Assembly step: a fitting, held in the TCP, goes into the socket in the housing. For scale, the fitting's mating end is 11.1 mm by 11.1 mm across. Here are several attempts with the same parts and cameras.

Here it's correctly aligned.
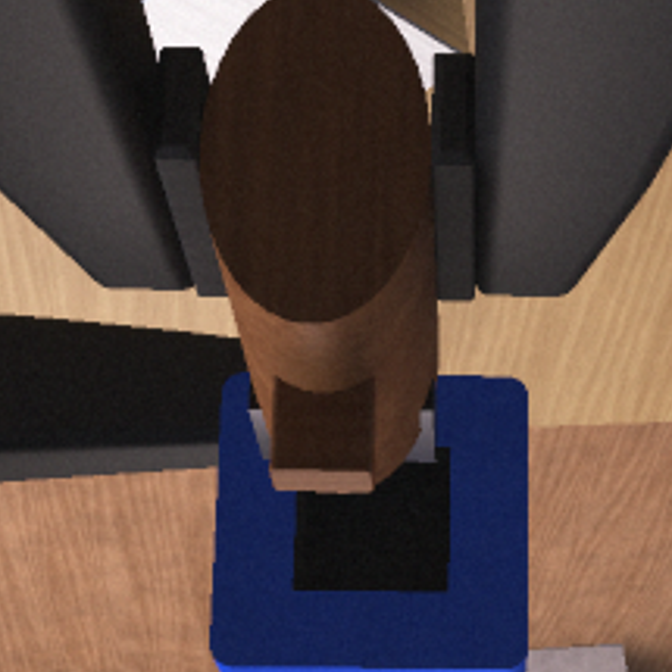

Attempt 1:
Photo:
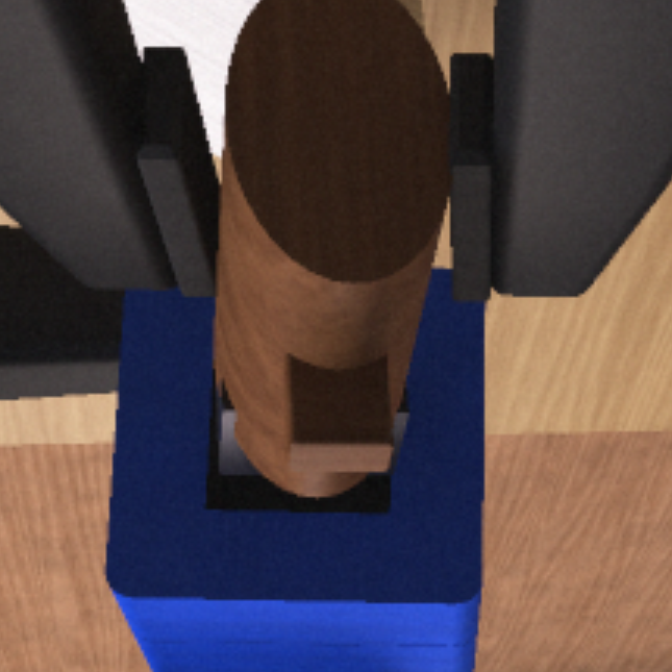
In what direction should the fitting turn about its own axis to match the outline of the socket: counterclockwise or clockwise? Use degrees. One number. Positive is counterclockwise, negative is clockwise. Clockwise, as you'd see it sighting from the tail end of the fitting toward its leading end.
-5
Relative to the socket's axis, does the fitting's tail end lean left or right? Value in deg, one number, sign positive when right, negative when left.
8
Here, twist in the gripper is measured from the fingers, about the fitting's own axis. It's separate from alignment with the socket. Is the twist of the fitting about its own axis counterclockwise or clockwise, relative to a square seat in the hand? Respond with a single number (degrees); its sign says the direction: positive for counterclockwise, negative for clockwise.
5
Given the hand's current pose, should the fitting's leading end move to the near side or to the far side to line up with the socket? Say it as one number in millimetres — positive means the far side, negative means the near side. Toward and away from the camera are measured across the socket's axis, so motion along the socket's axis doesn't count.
0.3
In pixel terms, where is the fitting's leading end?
[299, 423]
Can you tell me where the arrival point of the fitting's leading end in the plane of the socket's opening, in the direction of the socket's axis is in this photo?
[301, 432]

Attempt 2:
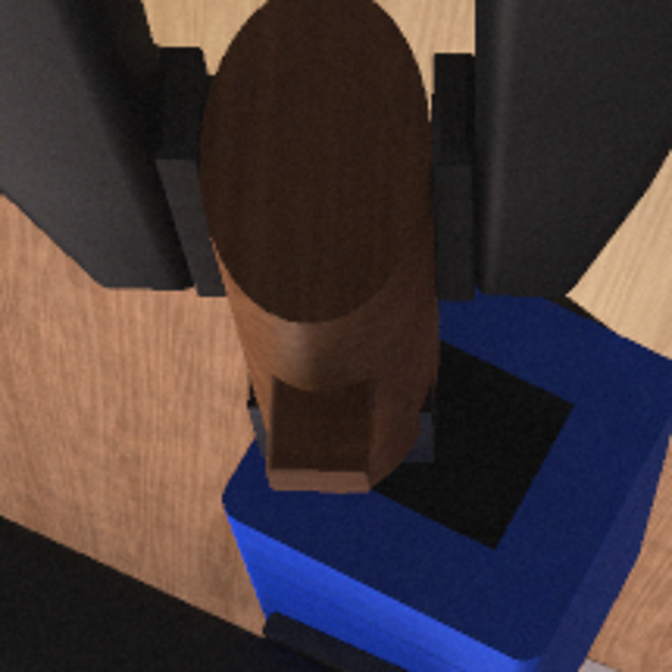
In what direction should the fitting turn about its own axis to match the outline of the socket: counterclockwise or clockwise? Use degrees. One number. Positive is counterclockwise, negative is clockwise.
-26
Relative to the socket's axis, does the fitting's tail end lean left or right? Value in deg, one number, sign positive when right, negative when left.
0
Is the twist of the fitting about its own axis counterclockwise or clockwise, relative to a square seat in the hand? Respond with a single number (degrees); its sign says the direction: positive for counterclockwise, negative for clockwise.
-1
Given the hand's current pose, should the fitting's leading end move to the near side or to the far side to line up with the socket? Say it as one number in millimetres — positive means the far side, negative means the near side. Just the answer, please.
-1.6
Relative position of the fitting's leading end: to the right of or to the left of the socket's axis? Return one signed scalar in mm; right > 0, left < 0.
-6.7
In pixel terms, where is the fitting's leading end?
[354, 402]
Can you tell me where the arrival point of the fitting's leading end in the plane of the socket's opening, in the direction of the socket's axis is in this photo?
[358, 424]

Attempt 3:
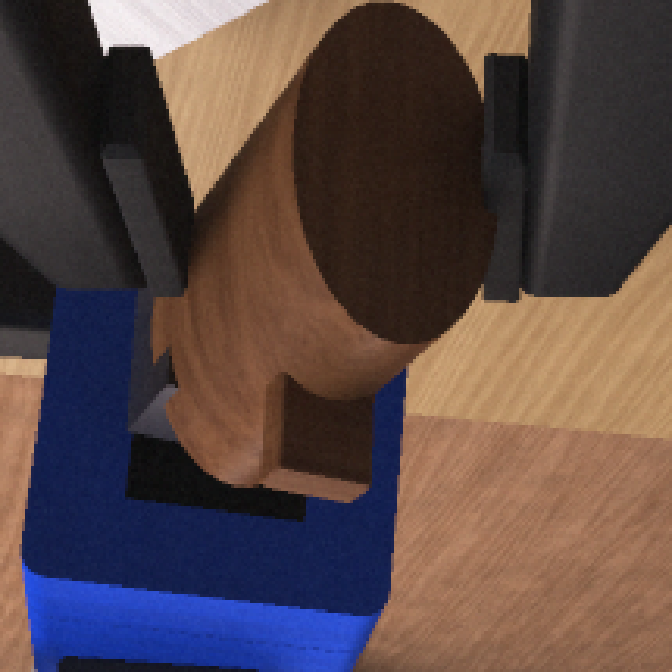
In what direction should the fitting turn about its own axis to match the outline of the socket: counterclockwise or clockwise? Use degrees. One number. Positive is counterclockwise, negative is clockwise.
-3
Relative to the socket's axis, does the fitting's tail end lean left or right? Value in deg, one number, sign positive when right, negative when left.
16
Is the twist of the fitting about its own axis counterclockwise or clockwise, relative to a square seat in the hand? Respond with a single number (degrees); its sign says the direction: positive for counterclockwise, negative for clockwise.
-1
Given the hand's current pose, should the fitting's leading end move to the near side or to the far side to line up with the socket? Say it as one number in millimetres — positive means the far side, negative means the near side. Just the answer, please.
-0.2
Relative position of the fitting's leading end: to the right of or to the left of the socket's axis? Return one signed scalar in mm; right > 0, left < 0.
-2.0
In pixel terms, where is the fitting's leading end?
[200, 386]
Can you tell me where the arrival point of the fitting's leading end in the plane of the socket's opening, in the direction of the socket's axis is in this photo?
[196, 419]

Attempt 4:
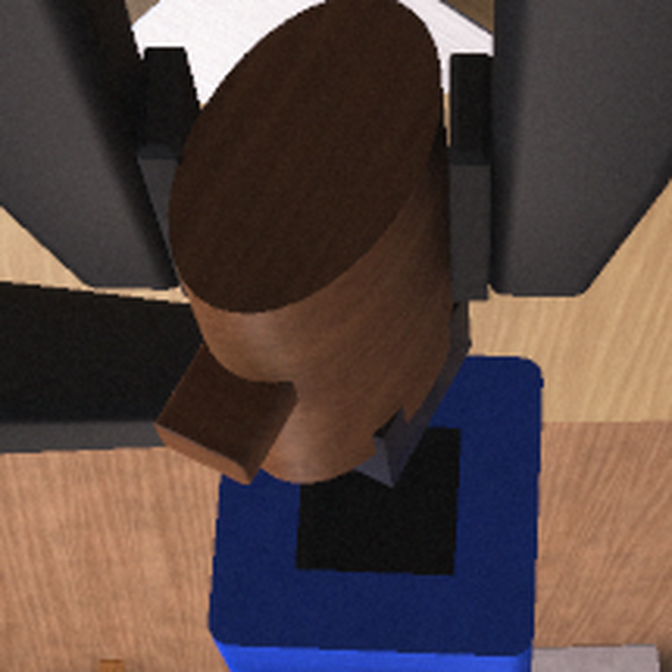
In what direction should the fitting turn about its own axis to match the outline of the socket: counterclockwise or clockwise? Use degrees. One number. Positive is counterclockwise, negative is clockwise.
25
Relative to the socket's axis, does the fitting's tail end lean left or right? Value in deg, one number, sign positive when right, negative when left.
-1
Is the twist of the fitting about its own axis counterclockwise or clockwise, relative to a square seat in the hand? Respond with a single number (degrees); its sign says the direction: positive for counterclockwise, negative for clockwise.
-27
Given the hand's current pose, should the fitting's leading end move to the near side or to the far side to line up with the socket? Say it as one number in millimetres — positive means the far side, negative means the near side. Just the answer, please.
0.2
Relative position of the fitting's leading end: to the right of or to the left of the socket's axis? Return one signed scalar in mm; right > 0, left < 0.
0.0
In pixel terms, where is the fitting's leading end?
[362, 401]
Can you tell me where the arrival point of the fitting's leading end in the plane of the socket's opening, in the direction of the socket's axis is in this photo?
[378, 500]

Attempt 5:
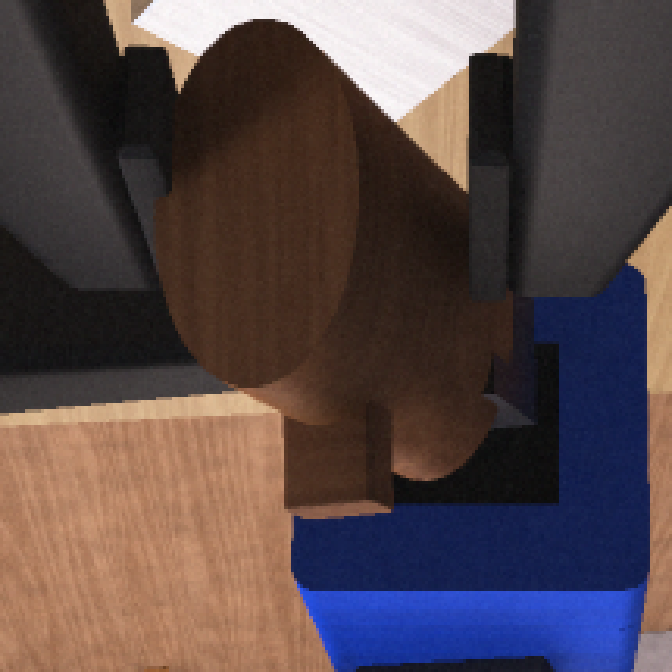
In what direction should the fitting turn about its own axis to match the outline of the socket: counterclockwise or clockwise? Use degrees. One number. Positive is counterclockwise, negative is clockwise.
0
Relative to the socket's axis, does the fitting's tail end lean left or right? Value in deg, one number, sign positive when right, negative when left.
-19
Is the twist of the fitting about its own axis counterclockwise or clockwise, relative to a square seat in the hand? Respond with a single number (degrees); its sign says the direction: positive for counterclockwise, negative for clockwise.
2
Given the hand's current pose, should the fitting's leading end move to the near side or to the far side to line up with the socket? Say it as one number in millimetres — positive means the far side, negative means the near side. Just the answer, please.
-1.8
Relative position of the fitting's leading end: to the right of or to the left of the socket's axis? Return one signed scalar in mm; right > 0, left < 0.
0.5
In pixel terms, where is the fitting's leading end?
[472, 363]
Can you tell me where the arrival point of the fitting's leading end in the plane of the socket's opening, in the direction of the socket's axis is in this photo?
[475, 398]

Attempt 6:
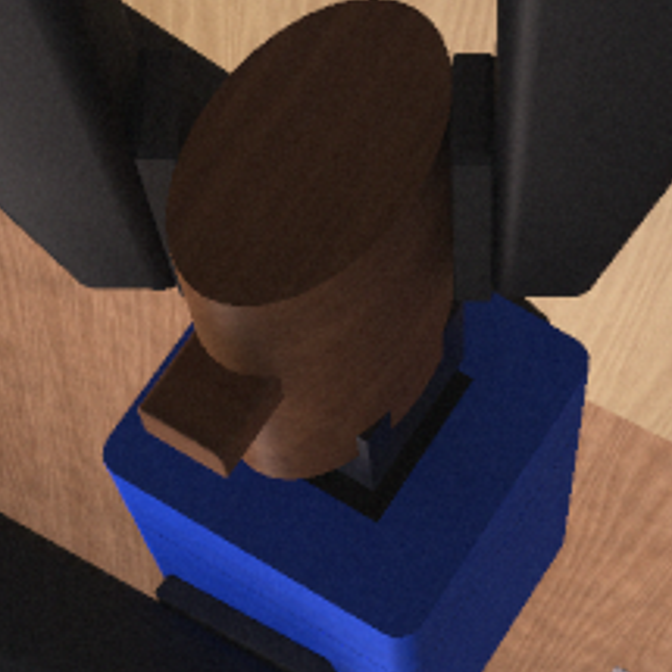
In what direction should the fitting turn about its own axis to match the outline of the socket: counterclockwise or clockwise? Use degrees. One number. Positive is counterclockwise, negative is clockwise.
0
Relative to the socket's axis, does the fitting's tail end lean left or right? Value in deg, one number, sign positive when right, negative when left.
0
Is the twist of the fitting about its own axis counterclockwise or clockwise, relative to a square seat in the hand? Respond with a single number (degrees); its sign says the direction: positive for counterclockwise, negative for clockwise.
-31
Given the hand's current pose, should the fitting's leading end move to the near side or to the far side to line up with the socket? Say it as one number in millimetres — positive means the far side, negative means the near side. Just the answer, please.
-0.2
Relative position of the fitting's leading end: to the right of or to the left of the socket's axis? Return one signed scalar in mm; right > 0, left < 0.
0.2
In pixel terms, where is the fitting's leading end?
[351, 402]
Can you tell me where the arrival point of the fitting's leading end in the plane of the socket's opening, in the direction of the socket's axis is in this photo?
[351, 403]

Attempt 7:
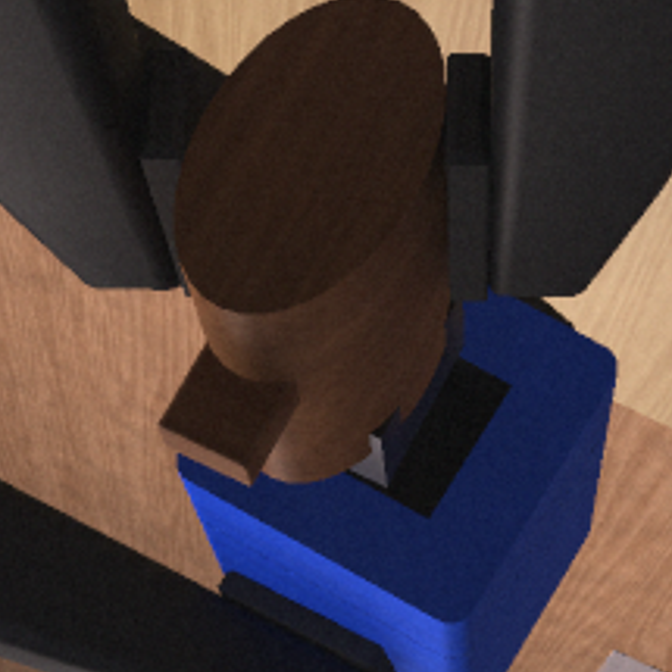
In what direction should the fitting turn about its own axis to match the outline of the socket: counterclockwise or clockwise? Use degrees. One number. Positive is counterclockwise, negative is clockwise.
-4
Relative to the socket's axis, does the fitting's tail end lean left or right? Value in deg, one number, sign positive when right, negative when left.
0
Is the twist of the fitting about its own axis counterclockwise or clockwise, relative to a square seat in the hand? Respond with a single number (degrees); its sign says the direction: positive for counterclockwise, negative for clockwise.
-26
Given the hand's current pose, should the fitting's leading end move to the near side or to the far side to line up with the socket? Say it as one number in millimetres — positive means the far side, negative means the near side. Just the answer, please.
3.4
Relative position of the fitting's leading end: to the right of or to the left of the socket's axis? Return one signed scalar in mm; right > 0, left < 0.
-3.1
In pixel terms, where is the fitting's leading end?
[353, 400]
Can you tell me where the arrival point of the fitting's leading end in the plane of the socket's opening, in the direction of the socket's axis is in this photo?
[363, 460]
